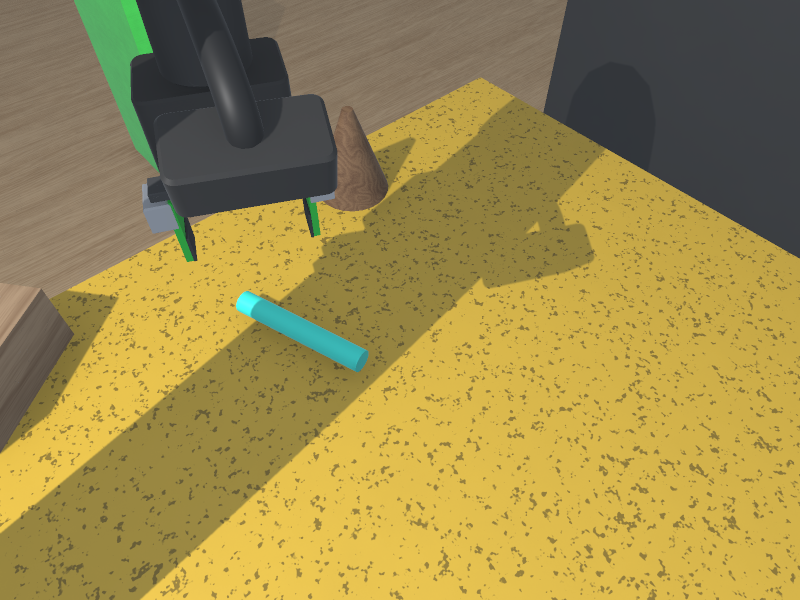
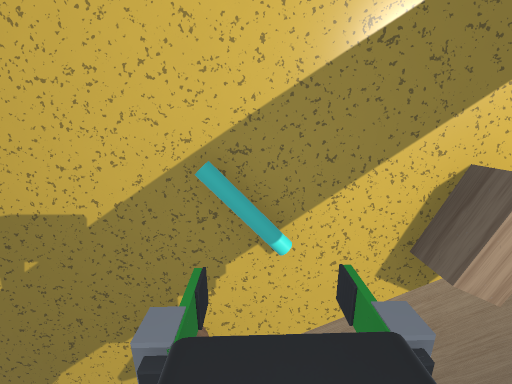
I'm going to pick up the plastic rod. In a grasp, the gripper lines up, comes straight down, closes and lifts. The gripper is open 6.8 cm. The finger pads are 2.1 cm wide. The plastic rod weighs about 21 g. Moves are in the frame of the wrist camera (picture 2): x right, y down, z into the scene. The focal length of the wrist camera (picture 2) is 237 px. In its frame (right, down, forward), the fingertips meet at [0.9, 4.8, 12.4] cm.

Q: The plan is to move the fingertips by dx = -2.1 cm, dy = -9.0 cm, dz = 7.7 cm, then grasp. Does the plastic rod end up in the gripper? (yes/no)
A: no

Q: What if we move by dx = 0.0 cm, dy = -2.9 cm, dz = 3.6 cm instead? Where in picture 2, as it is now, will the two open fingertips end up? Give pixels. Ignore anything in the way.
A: [218, 220] and [318, 218]

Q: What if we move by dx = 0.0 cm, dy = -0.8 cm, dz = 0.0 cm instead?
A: [207, 268] and [337, 265]
